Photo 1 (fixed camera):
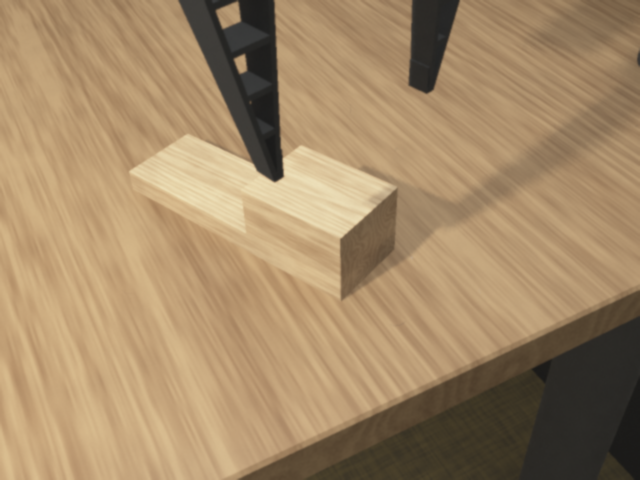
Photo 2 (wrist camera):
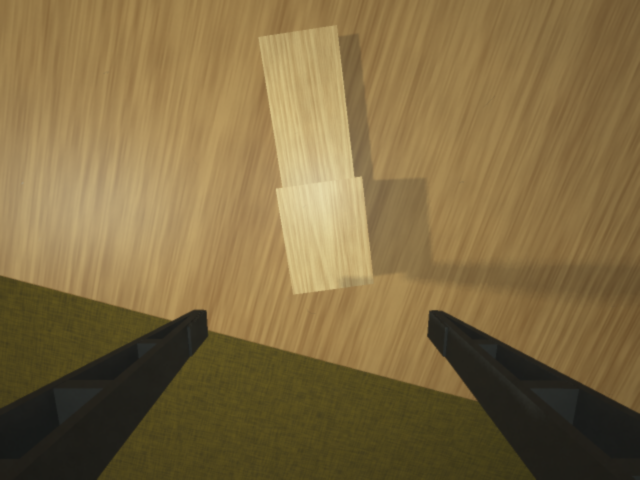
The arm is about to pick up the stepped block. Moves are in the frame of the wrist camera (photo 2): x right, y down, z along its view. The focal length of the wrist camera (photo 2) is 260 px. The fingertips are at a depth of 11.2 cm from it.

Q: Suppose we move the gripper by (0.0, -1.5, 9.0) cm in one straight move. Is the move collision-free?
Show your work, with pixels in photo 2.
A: Path of the gripper's tip: (318, 323) to (318, 267)
Height above the table: 10.1 cm to 1.0 cm
Nothing is in the way.
Answer: Yes.

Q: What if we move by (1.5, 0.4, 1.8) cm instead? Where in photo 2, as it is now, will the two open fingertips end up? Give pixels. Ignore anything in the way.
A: (252, 320) and (443, 320)

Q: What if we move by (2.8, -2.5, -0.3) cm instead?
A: (271, 264) and (495, 265)

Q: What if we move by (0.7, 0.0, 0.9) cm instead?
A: (231, 316) and (434, 317)

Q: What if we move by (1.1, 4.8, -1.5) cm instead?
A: (219, 462) and (472, 462)
